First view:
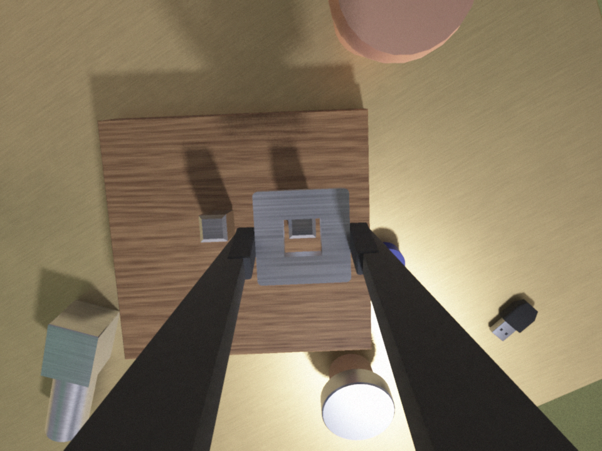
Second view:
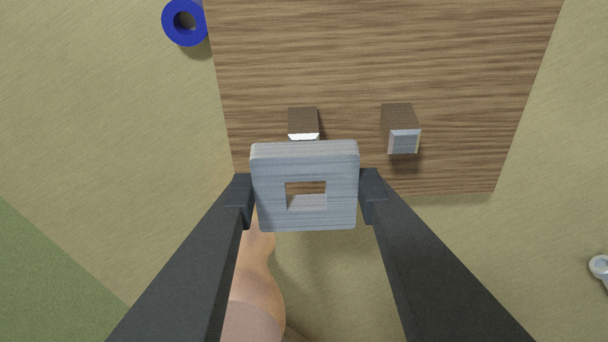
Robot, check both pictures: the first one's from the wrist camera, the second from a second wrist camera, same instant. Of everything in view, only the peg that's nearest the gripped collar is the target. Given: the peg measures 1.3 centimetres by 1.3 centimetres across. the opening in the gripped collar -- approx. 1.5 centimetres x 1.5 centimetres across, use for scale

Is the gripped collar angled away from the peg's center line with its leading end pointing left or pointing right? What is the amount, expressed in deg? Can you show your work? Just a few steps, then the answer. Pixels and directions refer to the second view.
Leading end at (305, 180)
10 mm back along its center line: (306, 198)
If it were straight, that would be at (306, 198)
The difference has a component of 0.1 px left
At about 2.76 px/mm, that's 0.1 / 2.76 = 0.0 mm
Its rear end leans asin(0.0 / 10) = 0° that way
So: 0°
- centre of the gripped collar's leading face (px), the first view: (302, 234)
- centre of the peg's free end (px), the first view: (302, 225)
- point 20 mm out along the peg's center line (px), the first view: (302, 232)
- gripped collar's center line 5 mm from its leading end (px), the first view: (302, 236)
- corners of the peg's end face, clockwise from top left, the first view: (291, 215), (311, 214), (312, 234), (292, 235)
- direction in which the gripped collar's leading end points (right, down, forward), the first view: [-0.01, -0.14, 0.99]
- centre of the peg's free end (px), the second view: (304, 148)
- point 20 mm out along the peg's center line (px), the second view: (305, 180)
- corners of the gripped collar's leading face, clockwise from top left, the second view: (250, 142), (357, 138), (352, 212), (261, 215)
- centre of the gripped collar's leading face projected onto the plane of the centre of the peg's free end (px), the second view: (304, 147)
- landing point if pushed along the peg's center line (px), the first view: (301, 226)
